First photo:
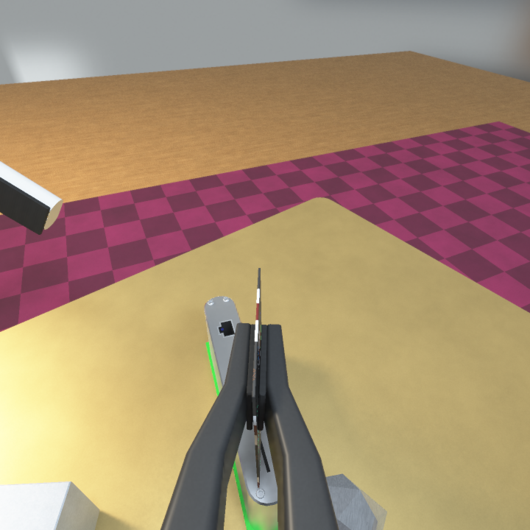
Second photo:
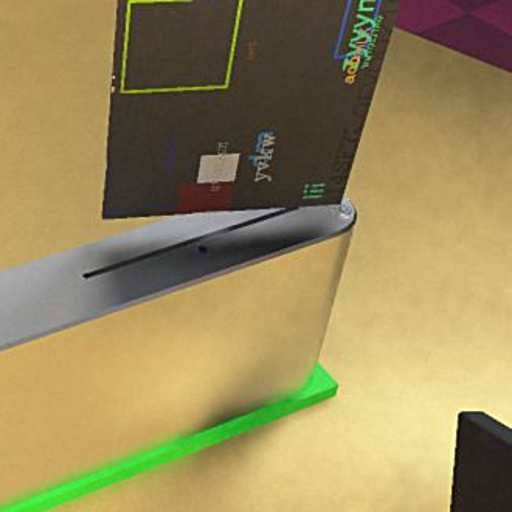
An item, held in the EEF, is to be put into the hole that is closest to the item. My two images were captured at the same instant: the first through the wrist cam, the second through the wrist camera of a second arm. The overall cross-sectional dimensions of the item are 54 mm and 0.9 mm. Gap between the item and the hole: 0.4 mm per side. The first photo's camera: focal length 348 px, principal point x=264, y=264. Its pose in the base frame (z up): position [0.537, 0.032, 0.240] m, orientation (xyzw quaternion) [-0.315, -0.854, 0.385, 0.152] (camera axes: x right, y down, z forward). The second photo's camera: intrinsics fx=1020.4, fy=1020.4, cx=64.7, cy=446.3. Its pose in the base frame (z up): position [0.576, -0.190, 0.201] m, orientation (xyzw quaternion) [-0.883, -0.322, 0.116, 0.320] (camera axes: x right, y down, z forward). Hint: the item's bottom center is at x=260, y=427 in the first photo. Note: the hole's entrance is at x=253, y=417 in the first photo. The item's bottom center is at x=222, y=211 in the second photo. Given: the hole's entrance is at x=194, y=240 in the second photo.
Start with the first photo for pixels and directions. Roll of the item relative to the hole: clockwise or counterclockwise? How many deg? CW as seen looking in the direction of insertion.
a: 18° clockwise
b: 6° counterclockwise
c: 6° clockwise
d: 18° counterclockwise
a
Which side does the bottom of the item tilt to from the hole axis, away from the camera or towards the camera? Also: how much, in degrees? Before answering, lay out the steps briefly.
Bottom at x=260, y=427
50 mm back along its center line: x=258, y=376
If it were straight, that would be at x=261, y=373
The difference has a component of 2.8 px towards the camera
At about 2.17 px/mm, that's 2.8 / 2.17 = 1.3 mm
Its top leans asin(1.3 / 50) = 1° that way, so its bottom points away from the camera
Answer: Away, 1°
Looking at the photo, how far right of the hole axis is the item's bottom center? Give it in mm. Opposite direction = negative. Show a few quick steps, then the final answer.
Bottom at x=260, y=427, hole at x=253, y=417
Gap along the axis ≈ 4.3 mm
Pushed straight in, it lands at x=260, y=430
Its miss has a component of 7.1 px right
Scale that way ≈ 1.91 px/mm
Offset = 7.1 / 1.91 = 3.7 mm
Answer: 3.7
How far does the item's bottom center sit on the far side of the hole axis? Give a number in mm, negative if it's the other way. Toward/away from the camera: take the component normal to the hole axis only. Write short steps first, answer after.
The first photo: bottom at x=260, y=427, hole at x=253, y=417
The second photo: bottom at x=222, y=211, hole at x=194, y=240
Let g be the gap along the axis, d the offset away from the first photo's camera, and s the offset to the right in the first photo
s ≈ 3.7 mm
In the first photo it looks -4.6 mm out along the axis: 0.43 g + 0.9 d - 0.02 s = -4.6
In the second photo it looks 6.9 mm out along the axis: 0.78 g - 0.2 d + 0.59 s = 6.9
Solving: g = 4.2 mm, d = -7.1 mm
Answer: -7.1
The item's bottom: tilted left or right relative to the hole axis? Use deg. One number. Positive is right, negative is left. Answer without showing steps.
1
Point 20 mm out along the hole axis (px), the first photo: x=253, y=398
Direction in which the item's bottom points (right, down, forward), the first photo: [0.00, 0.74, 0.68]
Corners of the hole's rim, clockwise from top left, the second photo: x=84, y=273, x=292, y=205, x=296, y=209, x=88, y=278
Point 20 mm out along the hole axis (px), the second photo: x=203, y=163
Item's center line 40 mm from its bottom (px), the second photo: x=254, y=41
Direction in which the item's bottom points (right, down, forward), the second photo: [-0.03, 0.63, 0.78]
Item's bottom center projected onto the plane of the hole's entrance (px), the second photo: x=220, y=226
